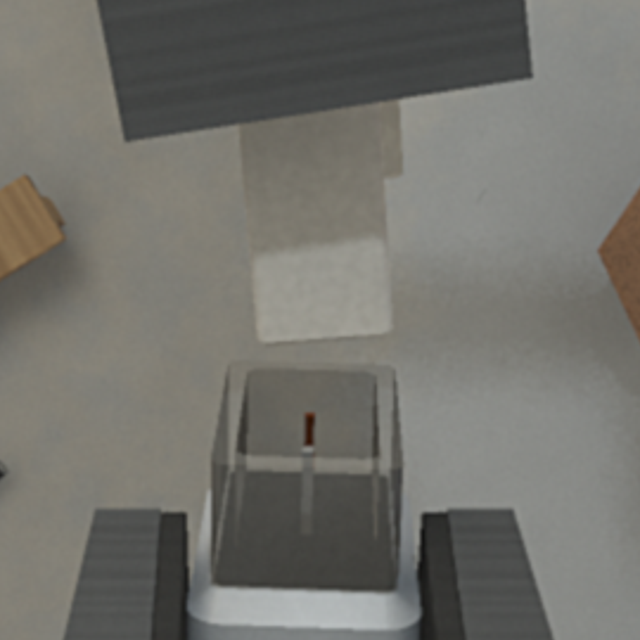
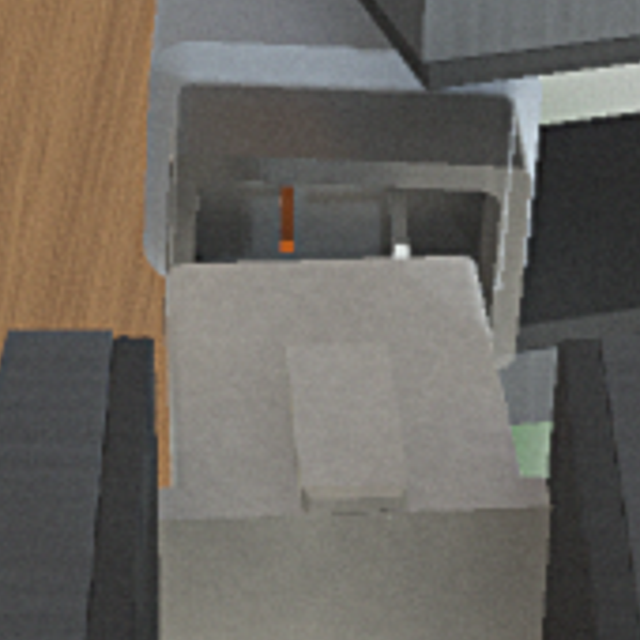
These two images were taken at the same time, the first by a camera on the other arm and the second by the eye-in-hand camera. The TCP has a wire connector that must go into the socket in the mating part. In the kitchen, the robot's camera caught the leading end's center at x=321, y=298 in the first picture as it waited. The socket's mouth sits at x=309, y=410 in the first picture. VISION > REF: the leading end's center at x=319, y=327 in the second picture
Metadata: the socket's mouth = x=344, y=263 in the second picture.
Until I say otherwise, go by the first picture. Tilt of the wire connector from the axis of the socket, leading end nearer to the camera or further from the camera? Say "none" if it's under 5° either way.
none
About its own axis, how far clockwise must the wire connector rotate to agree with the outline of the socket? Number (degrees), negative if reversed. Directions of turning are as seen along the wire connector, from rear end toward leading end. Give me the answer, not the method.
2.5
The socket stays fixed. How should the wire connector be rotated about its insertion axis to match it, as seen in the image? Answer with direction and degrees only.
clockwise 2.5 degrees
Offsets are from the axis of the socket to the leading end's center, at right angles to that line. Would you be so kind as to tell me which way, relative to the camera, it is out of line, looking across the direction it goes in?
Away from the camera
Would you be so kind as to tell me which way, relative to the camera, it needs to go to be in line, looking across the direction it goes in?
Toward the camera
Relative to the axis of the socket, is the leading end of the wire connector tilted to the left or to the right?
Right
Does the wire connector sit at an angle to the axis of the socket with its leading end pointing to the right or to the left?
Right
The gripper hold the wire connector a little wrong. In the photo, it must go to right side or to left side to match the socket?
Left side
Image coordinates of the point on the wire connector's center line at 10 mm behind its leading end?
x=310, y=153
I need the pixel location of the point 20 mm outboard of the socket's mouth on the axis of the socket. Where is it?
x=316, y=116
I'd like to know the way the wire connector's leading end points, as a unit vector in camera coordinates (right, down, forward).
[0.08, 0.92, 0.37]
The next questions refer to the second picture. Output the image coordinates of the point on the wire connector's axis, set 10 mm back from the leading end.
x=336, y=460
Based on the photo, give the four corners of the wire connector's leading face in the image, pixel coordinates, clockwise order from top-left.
x=165, y=261, x=475, y=251, x=468, y=391, x=167, y=401
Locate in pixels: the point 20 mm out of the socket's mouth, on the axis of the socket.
x=355, y=487
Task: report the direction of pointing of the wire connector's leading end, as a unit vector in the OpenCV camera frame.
[-0.06, -0.48, 0.87]
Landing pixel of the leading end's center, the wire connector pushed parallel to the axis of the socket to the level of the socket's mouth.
x=317, y=251
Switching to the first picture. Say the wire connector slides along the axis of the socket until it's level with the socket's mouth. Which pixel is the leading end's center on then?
x=319, y=402
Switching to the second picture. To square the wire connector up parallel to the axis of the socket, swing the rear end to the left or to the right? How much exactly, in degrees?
Left, 3.3°
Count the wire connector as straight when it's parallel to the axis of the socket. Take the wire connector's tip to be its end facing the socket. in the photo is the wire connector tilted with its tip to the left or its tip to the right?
left
